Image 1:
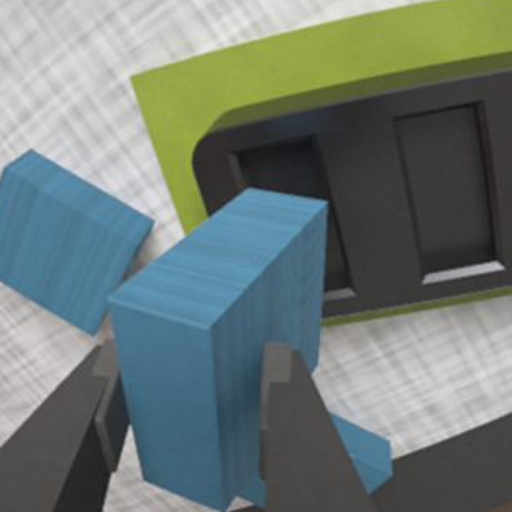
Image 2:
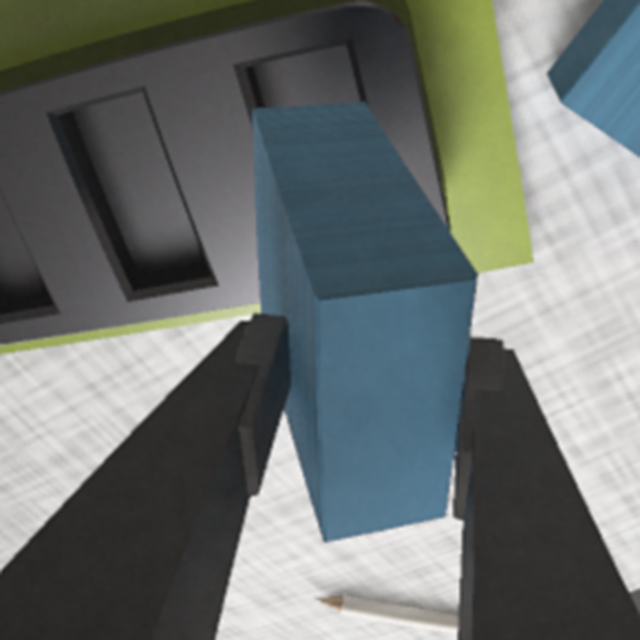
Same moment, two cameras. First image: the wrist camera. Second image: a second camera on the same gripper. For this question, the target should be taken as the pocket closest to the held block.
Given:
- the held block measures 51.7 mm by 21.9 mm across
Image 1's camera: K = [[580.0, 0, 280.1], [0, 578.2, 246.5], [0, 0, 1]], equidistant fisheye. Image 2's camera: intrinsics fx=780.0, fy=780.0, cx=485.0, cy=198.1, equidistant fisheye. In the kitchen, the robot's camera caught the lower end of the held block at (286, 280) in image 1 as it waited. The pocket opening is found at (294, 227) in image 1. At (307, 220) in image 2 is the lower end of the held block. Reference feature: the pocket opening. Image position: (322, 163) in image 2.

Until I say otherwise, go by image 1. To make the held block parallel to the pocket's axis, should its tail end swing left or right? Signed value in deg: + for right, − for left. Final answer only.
16.6
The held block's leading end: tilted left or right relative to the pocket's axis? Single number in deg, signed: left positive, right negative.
-16.6
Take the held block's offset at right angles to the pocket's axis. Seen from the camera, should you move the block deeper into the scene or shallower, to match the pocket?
Shallower
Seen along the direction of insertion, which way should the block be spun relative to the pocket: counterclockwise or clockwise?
It should be spun counterclockwise.
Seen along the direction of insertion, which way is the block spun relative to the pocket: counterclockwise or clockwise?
It's spun clockwise.
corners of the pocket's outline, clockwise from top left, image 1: (234, 157), (311, 140), (349, 291), (279, 303)
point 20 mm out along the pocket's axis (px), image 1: (288, 256)
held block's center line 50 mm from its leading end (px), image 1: (195, 388)
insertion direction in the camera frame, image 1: [0.11, -0.46, 0.88]
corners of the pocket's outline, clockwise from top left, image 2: (243, 70), (345, 47), (395, 247), (304, 264)
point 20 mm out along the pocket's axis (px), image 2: (314, 203)
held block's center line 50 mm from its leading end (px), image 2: (372, 381)
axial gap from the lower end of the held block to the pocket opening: 30 mm
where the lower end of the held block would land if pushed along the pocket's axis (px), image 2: (320, 156)
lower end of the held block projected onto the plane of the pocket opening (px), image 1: (296, 232)
